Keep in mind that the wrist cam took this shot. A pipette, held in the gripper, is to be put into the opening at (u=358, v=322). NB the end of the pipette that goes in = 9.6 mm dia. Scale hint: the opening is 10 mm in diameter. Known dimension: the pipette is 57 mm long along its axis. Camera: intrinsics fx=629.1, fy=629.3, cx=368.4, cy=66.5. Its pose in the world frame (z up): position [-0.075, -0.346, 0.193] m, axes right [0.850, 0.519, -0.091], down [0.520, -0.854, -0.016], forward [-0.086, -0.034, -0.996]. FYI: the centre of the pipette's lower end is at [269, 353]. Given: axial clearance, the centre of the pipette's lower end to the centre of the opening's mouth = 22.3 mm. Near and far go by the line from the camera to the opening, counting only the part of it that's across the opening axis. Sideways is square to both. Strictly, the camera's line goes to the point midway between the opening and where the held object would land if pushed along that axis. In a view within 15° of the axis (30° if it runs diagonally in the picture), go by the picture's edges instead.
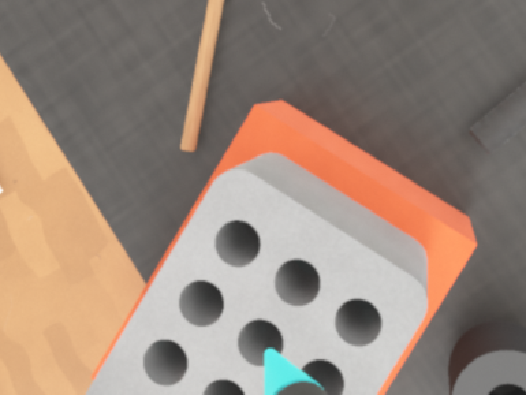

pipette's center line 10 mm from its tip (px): [281, 378]
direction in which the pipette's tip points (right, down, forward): [-0.33, 0.03, 0.94]
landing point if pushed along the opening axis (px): [295, 307]

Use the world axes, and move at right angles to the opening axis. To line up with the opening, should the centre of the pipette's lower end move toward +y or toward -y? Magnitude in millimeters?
+y, 4.6 mm

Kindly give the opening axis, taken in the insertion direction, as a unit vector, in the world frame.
[0.00, 0.00, -1.00]

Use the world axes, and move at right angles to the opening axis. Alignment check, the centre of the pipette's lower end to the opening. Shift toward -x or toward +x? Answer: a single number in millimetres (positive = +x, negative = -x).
12.7

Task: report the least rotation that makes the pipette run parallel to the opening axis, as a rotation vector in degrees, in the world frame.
[14, -21, 0]

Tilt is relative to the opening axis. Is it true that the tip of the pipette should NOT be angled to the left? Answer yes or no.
yes

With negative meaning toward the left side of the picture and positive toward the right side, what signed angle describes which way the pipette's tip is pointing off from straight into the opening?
-22.3°

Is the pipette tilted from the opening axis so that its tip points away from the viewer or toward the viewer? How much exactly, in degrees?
away, 11.0°

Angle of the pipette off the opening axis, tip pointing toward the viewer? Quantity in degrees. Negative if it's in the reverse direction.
-11.0
